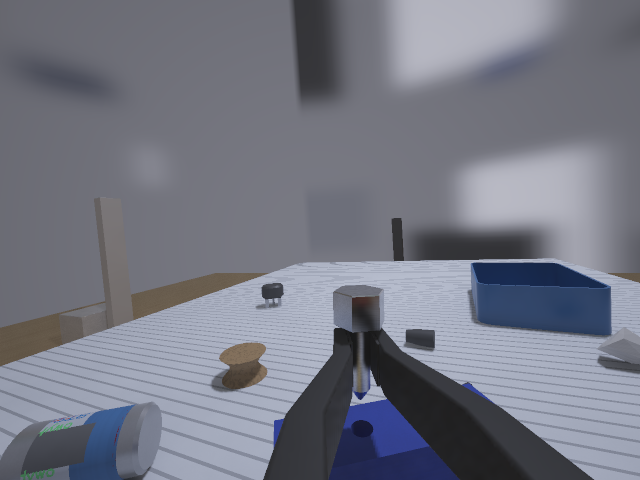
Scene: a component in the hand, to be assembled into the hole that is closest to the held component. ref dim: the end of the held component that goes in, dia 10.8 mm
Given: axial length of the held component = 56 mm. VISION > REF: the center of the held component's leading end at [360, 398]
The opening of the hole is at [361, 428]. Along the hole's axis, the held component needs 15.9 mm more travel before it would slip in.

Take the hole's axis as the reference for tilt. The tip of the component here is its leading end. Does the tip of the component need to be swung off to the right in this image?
Yes.
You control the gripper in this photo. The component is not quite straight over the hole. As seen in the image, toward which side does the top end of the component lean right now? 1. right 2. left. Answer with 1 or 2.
1
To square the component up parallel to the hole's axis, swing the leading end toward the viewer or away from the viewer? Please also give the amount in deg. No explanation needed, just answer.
1° away
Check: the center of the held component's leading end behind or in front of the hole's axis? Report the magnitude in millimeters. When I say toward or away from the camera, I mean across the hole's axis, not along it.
0.2 mm behind
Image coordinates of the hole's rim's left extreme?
[350, 428]
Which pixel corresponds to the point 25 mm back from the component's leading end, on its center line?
[359, 350]
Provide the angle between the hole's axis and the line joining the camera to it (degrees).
51
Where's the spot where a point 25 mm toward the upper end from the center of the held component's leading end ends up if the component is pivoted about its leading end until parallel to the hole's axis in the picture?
[356, 350]
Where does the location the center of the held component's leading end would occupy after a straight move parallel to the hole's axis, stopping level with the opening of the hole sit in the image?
[362, 428]
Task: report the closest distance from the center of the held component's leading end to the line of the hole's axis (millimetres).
0.2
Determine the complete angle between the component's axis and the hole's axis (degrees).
3
